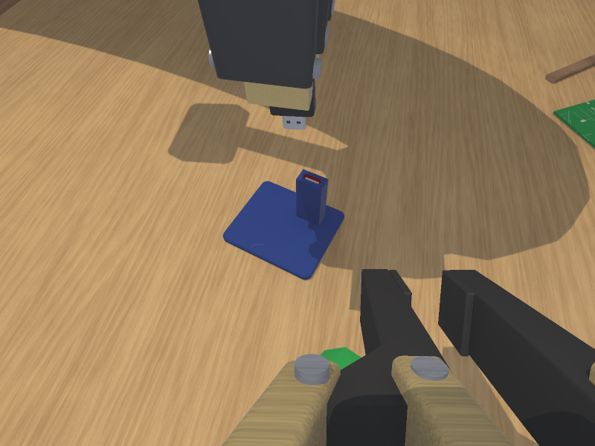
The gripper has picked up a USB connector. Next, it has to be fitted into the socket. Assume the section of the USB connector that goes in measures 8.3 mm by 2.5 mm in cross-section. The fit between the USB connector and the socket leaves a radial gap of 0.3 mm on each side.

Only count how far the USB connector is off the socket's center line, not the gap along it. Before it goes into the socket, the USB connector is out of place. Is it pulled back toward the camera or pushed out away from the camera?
Pulled back
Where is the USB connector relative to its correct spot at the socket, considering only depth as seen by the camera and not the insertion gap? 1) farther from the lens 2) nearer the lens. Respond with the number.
2
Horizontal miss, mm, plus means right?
-7.2 mm
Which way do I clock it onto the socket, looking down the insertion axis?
Clockwise
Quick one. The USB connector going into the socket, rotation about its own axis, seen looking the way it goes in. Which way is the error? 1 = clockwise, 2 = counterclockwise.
2
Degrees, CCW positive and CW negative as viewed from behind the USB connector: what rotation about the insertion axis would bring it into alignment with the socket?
-19°
